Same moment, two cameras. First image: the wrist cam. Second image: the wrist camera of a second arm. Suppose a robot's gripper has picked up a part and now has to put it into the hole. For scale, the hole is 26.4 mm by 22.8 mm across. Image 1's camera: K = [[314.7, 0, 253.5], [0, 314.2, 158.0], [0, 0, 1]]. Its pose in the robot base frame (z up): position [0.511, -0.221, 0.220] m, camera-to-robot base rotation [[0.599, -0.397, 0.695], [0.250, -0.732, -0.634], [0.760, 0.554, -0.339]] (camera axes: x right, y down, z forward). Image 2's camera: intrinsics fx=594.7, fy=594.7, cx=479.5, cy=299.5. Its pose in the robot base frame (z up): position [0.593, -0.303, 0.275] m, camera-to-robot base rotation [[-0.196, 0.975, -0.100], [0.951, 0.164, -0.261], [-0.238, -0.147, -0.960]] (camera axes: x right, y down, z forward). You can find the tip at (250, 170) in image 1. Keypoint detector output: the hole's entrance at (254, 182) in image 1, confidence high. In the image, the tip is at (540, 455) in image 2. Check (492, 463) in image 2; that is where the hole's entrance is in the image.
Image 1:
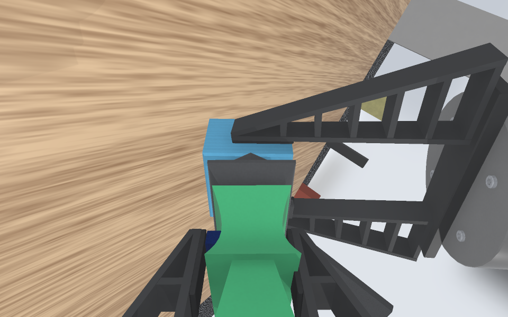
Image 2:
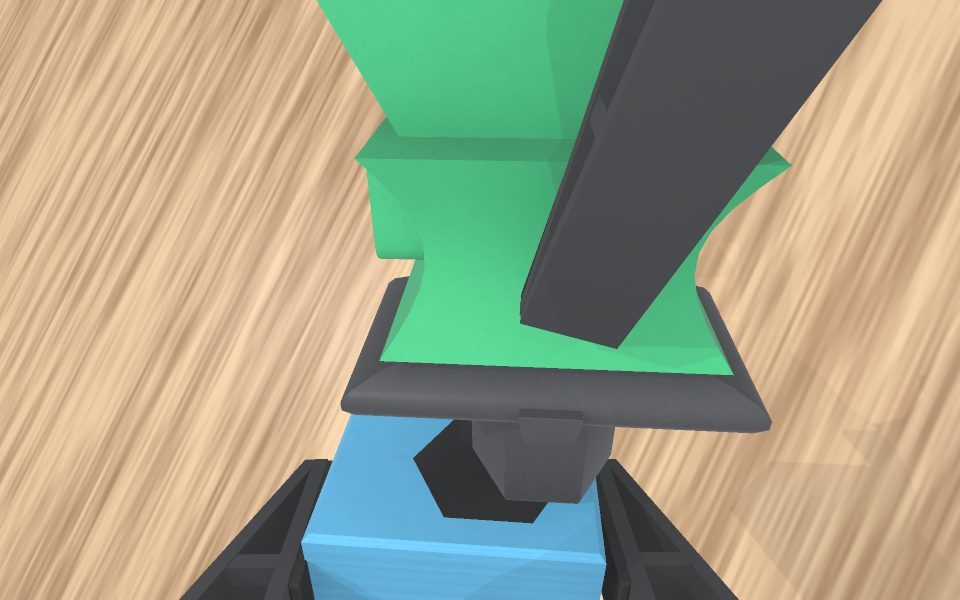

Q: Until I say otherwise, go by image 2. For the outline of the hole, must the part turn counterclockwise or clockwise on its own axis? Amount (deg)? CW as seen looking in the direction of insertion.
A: 0°
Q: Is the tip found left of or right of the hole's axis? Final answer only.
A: Right
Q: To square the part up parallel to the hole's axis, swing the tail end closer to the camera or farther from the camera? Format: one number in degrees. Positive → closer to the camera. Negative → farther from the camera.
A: -2
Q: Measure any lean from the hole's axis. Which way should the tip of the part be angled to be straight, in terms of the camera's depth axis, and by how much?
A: Toward the camera, 2°
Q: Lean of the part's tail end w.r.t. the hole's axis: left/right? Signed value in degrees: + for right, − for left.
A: -1
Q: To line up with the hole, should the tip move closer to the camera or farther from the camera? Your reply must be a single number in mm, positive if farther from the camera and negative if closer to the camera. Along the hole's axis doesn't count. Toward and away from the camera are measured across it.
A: -2
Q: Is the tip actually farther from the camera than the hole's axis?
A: Yes
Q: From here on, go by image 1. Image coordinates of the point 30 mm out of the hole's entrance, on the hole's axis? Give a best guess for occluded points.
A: (253, 236)
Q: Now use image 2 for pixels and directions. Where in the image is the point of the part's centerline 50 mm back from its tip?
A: (559, 162)
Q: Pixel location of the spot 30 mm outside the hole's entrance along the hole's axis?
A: (496, 306)
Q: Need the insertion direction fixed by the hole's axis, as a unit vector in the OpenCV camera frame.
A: [-0.01, 0.86, 0.51]
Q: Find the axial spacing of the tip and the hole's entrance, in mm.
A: 1 mm
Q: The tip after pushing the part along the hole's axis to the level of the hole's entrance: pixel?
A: (540, 458)
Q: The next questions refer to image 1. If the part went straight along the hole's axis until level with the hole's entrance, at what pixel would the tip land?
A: (250, 170)
